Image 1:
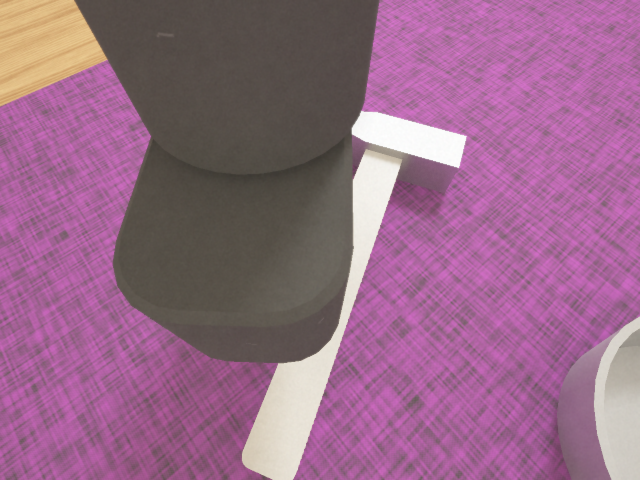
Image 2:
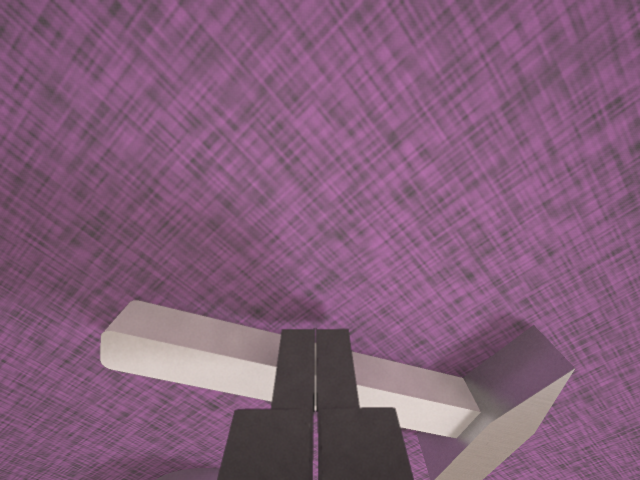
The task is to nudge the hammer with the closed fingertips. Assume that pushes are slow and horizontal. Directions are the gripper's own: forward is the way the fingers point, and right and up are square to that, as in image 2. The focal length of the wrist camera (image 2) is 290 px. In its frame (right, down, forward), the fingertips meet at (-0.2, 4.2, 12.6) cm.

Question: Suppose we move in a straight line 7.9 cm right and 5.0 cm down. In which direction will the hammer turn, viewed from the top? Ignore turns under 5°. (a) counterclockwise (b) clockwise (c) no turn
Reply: a
